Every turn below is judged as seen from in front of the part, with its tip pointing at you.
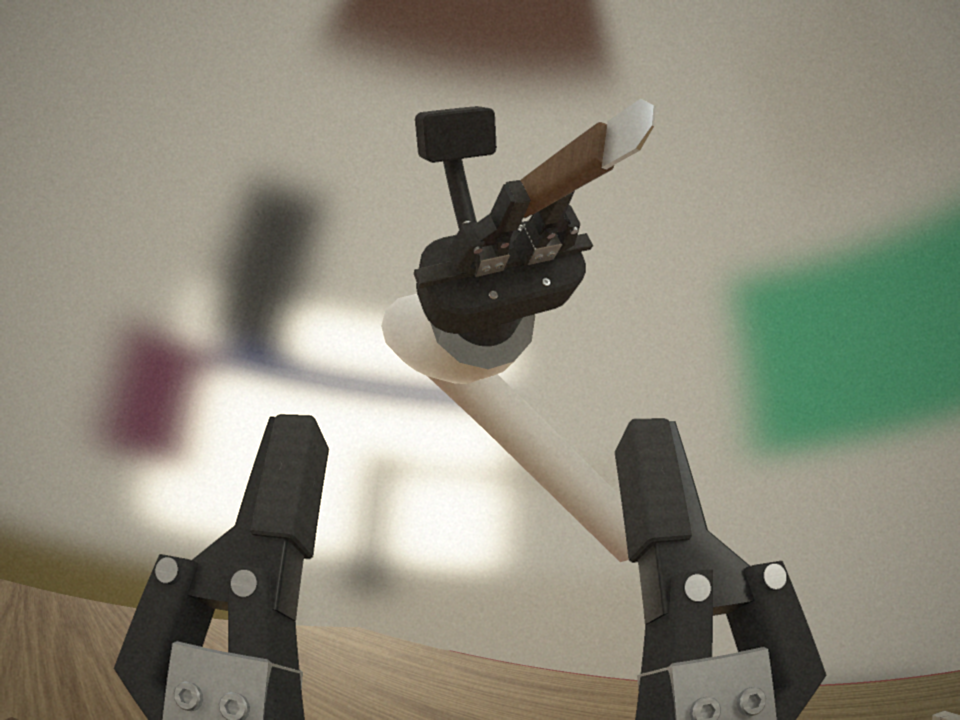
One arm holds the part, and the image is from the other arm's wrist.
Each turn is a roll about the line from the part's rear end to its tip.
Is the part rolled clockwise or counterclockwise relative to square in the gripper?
Clockwise
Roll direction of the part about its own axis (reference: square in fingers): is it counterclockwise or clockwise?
Clockwise
